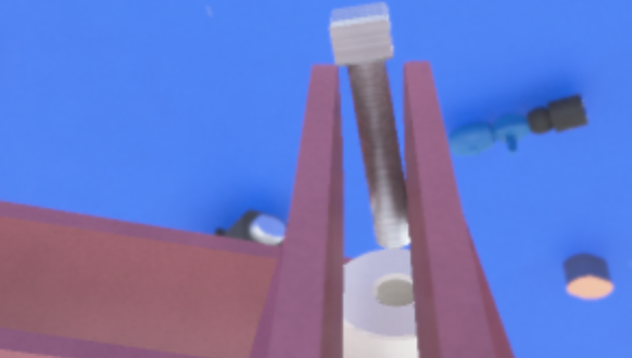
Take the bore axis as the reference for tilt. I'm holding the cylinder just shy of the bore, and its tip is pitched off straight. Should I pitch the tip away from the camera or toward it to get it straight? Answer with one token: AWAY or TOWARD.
AWAY

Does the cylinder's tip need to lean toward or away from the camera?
It needs to lean away from the camera.

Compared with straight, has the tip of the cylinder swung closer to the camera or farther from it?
closer

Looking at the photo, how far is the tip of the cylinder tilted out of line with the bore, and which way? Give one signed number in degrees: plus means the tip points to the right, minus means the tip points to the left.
7°

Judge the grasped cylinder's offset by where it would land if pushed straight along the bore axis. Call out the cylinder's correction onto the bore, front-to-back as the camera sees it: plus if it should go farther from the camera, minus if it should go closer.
-1.2 mm

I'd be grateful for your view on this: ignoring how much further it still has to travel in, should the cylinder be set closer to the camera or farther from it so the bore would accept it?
closer
